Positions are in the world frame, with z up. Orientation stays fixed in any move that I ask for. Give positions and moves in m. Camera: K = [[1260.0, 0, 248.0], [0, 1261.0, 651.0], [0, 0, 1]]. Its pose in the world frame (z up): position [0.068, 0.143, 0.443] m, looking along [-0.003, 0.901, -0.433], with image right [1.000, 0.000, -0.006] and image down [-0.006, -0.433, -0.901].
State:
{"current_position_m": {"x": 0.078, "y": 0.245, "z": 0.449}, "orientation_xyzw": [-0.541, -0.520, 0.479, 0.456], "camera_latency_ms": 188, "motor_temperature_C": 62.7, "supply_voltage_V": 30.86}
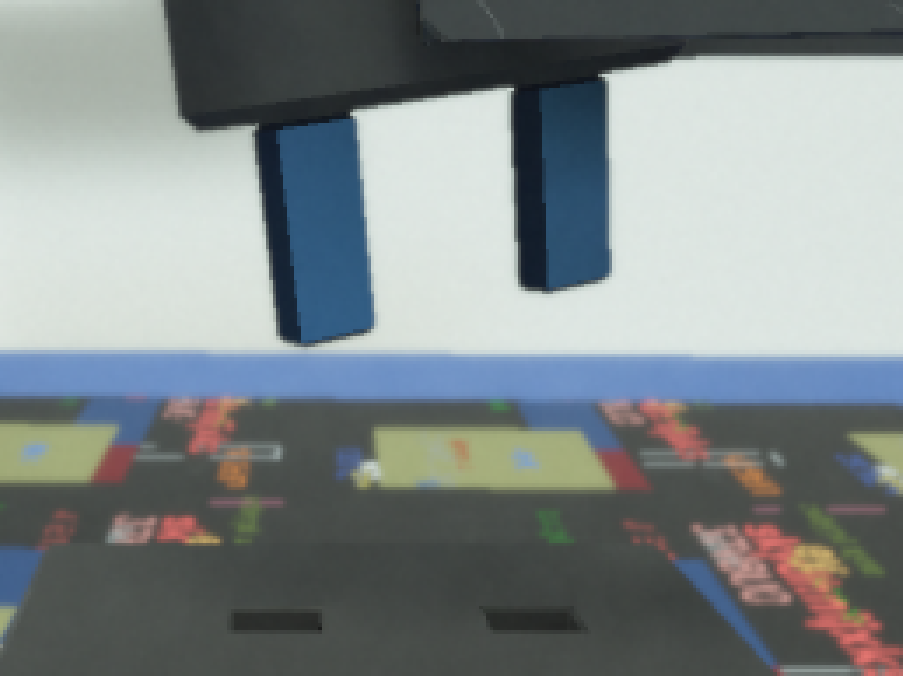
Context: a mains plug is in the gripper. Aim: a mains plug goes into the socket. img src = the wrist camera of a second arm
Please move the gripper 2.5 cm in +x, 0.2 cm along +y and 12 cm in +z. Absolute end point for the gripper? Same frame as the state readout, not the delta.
{"x": 0.103, "y": 0.247, "z": 0.569}
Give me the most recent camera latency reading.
188 ms
